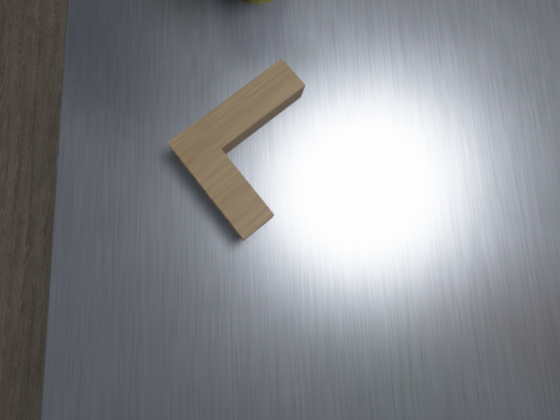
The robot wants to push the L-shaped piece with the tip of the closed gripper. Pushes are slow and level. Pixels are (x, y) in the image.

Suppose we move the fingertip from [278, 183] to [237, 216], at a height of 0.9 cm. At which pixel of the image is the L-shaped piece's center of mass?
[235, 145]

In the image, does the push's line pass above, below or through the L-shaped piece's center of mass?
Below it

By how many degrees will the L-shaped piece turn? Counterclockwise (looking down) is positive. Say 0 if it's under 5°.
-23
